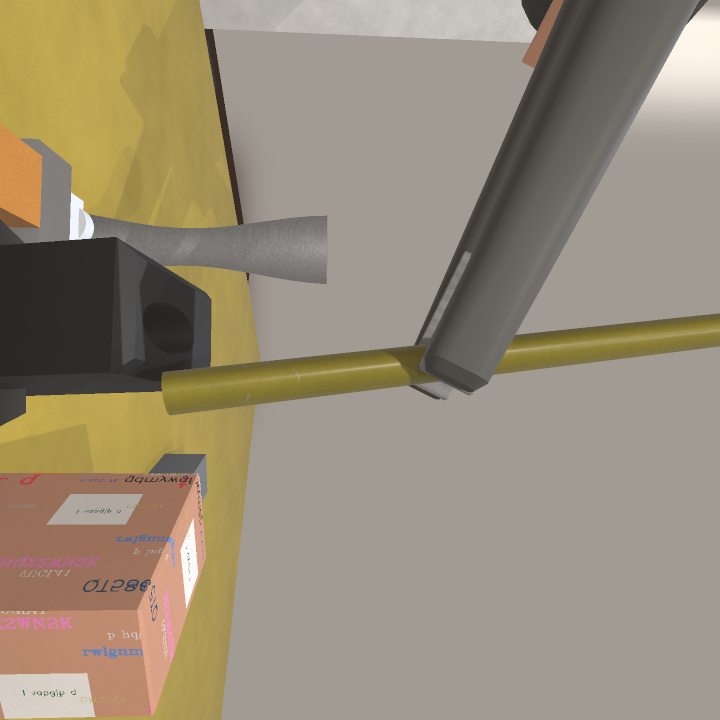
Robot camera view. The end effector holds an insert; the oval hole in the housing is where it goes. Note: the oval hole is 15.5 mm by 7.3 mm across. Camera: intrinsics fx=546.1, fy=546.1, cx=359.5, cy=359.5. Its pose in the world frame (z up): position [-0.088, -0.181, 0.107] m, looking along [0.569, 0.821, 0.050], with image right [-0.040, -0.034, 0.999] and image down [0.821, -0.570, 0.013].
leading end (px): [167, 394]
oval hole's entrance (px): [170, 329]
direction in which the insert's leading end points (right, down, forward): [-0.96, 0.11, -0.26]
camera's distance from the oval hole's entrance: 8.3 cm
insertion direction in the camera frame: [-0.99, 0.04, 0.13]
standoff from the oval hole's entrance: 3 mm
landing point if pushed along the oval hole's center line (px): [145, 394]
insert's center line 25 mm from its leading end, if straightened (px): [359, 387]
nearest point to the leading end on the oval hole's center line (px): [191, 328]

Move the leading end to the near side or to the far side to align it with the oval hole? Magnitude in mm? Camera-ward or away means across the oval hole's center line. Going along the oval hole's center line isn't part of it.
8 mm to the far side

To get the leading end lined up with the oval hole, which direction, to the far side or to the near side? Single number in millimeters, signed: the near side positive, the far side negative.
-8

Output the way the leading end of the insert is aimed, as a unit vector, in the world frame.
[-0.02, -0.24, -0.97]

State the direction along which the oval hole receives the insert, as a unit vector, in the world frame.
[0.14, 0.12, -0.98]

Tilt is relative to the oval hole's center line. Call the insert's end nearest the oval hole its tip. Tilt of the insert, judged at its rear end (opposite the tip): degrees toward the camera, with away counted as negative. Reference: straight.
-22.4°

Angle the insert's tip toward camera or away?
away

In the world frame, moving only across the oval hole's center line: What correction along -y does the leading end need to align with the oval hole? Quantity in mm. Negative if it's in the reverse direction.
-11

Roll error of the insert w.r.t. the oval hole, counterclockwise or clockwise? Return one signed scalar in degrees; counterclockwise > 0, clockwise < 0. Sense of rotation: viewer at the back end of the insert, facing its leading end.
1.1

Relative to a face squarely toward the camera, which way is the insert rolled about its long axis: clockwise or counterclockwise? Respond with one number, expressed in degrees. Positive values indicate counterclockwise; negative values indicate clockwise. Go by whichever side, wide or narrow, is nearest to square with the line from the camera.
-5.2

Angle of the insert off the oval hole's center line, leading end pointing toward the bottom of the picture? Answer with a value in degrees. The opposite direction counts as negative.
3.6

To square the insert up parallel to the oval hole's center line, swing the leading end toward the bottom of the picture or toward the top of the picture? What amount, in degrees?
3.6° up
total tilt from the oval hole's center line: 22.7°
